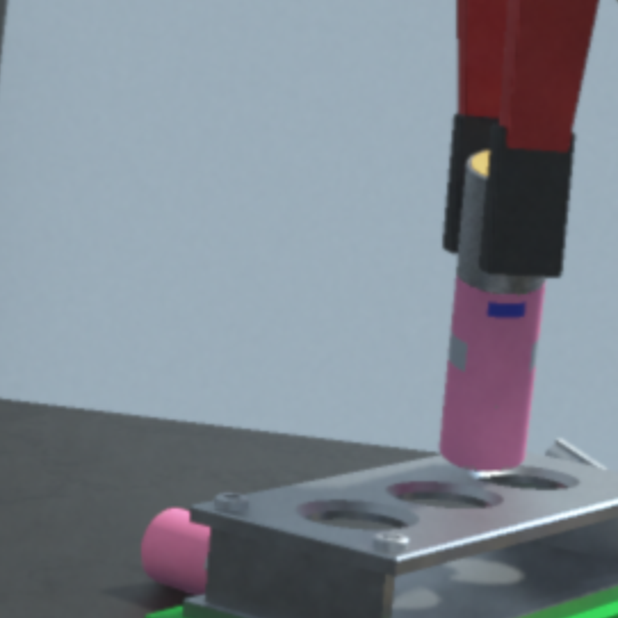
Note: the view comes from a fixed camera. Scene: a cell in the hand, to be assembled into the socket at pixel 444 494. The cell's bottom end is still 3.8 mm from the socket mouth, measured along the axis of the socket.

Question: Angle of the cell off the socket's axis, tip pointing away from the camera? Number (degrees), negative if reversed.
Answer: 17
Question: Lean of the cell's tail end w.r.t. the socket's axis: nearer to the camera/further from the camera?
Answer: nearer
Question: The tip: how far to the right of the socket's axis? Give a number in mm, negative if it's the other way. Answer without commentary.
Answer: 6.8
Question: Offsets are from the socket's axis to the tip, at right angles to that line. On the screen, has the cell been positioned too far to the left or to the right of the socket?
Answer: It has been positioned too far to the right.
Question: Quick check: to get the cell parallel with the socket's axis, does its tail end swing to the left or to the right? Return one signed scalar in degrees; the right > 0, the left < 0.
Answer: -1
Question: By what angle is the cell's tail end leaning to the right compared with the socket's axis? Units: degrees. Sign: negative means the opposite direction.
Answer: 1
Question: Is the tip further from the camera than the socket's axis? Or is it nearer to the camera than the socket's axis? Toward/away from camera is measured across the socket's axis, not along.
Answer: further
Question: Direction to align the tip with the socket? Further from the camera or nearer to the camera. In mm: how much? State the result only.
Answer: nearer, 27.2 mm
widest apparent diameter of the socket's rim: 99 px
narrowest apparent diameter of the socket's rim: 21 px
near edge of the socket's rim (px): (443, 505)
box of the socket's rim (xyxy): [395, 483, 494, 506]
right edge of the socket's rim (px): (494, 499)
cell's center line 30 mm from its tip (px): (495, 324)
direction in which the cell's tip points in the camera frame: [-0.09, 0.89, 0.45]
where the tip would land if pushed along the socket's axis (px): (480, 470)
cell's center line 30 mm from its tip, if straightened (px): (494, 311)
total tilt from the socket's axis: 17°
